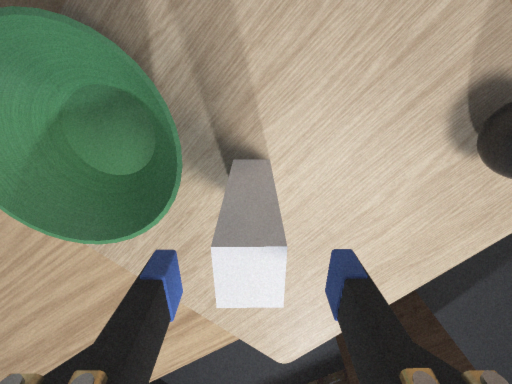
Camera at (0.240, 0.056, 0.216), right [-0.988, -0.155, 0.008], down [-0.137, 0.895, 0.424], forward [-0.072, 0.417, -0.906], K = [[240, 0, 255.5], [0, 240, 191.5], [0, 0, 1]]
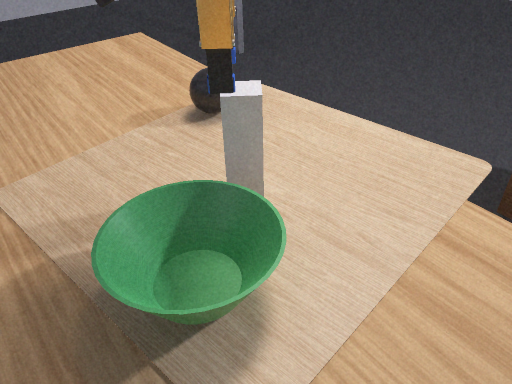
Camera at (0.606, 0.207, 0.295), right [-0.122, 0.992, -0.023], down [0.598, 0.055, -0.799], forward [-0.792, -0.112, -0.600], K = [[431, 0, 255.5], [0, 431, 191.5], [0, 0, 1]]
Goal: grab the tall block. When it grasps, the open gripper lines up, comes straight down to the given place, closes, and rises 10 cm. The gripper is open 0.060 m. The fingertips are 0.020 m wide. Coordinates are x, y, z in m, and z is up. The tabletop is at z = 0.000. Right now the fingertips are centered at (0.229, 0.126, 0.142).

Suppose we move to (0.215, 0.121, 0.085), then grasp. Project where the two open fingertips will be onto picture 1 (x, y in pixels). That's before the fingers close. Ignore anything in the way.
(230, 201) and (327, 201)

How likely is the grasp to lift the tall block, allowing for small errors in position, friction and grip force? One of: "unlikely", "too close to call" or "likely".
unlikely
